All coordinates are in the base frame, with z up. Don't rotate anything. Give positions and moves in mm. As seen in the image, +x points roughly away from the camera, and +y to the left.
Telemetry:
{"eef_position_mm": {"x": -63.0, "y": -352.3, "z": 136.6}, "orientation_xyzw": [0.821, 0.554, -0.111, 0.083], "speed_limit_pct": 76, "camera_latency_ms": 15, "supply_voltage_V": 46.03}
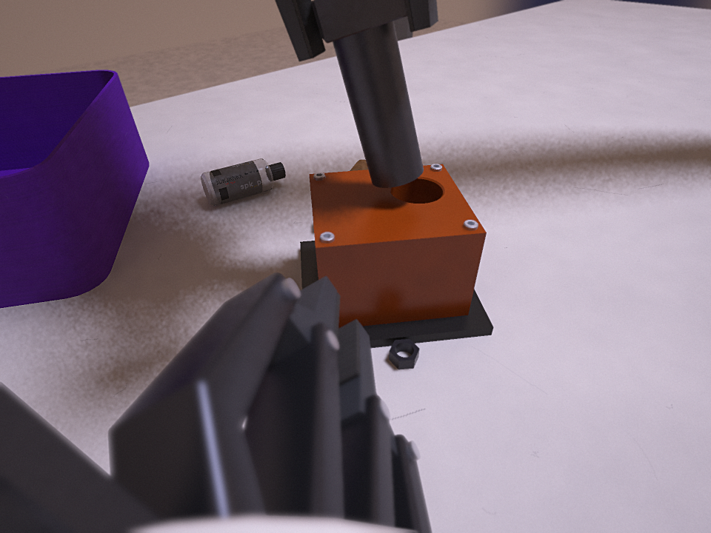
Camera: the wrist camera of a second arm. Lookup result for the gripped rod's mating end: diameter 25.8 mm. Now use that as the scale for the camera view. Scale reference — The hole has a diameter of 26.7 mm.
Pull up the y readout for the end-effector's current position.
-352.3
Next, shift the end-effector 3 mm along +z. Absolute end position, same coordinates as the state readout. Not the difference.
{"x": -63.0, "y": -352.3, "z": 139.6}
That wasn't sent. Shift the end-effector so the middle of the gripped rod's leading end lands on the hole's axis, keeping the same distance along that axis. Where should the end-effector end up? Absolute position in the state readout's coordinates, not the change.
{"x": -56.7, "y": -363.3, "z": 136.6}
